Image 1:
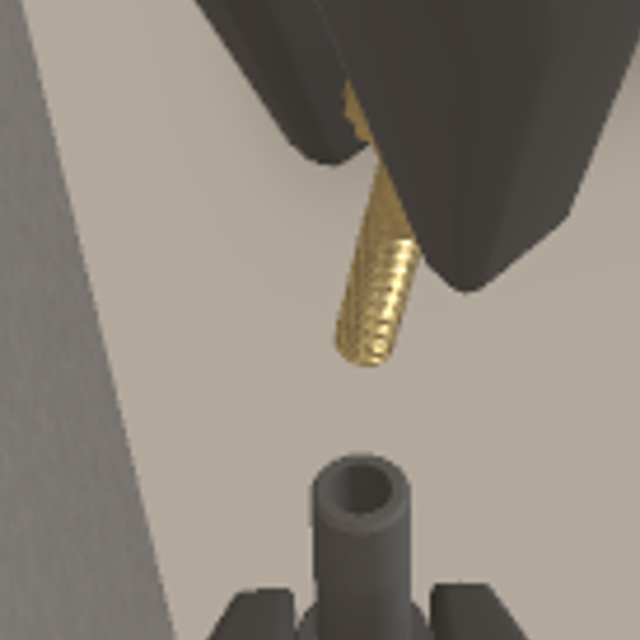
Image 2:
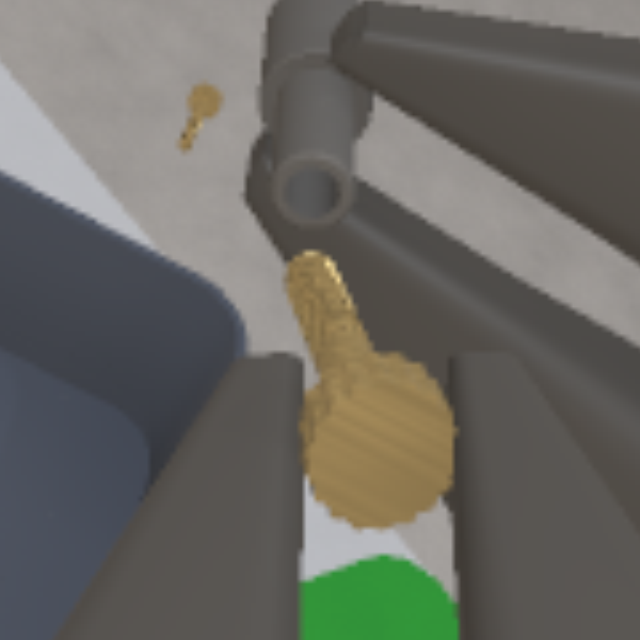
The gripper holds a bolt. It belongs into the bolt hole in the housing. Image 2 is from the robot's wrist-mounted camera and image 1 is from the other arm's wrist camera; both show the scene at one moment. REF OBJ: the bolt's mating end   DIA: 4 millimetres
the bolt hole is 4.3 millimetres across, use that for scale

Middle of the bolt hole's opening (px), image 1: (360, 488)
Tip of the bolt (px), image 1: (363, 343)
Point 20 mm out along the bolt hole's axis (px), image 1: (355, 260)
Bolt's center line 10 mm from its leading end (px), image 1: (392, 236)
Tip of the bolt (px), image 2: (310, 277)
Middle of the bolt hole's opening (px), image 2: (312, 193)
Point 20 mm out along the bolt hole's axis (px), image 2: (307, 338)
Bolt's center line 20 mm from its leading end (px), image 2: (369, 421)
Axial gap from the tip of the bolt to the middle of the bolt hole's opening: 12.9 mm
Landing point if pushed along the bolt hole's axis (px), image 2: (313, 188)
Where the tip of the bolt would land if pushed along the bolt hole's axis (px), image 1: (366, 486)

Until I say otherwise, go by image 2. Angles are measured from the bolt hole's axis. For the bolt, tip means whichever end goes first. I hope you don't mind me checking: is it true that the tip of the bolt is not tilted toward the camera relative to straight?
Yes

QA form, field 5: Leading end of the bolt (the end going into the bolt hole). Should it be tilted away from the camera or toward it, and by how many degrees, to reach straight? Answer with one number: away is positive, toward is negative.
-6°

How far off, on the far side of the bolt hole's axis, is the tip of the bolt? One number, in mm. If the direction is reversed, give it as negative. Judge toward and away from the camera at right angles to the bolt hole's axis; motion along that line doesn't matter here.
-0.4

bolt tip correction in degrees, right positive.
12

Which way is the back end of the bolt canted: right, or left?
It's canted right.

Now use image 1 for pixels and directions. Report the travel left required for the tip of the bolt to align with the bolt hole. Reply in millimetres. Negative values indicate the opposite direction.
0.4
